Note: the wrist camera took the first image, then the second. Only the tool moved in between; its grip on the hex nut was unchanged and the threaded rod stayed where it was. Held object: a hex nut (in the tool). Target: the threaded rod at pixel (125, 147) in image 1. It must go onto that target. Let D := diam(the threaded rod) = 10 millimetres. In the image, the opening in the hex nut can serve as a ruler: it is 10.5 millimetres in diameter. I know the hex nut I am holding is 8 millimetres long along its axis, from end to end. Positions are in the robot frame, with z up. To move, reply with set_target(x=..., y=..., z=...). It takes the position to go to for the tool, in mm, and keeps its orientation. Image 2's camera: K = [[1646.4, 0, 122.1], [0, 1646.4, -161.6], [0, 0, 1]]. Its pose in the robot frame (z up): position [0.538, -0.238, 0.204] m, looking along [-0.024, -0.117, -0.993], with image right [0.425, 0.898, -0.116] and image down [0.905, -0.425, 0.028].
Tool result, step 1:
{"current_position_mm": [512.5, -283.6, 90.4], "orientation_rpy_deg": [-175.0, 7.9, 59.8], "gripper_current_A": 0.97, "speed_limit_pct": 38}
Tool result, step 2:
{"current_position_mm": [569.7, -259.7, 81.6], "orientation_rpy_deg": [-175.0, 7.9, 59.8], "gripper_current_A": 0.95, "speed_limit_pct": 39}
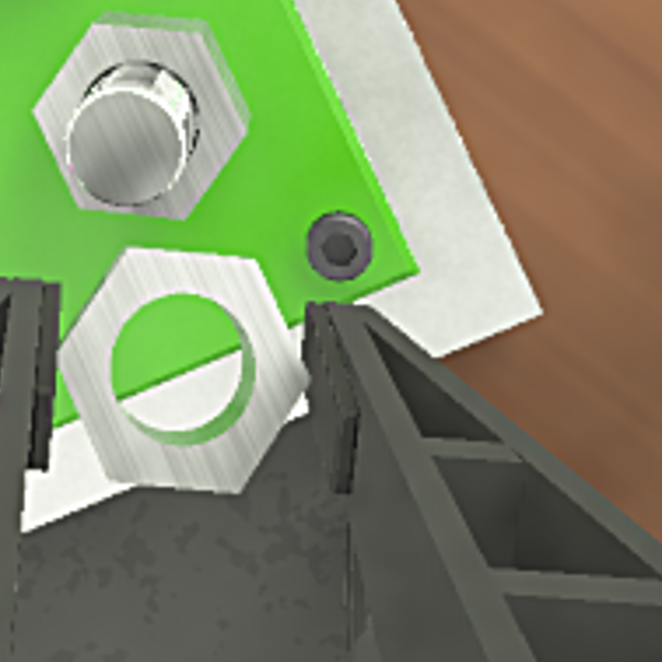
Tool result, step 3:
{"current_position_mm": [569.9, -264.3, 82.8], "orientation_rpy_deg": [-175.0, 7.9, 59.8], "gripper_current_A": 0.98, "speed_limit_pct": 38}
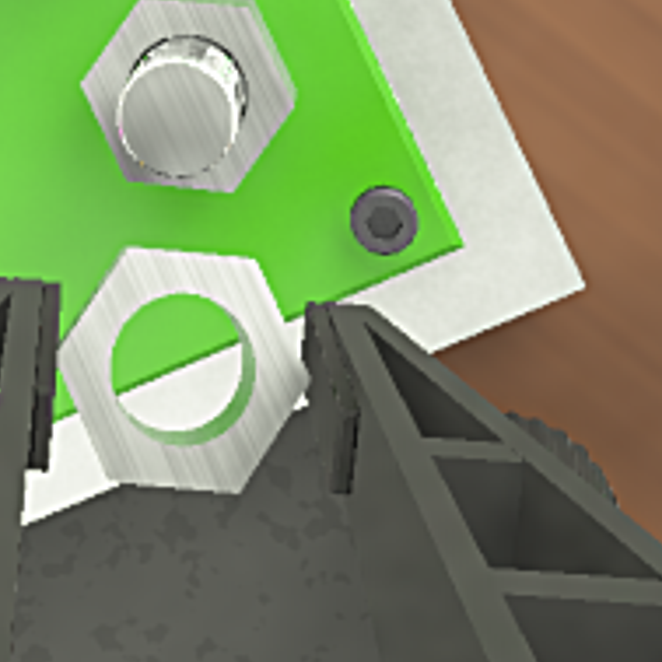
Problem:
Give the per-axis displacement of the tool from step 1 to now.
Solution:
[57.4, 19.3, -7.6]
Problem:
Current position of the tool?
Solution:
[569.9, -264.3, 82.8]
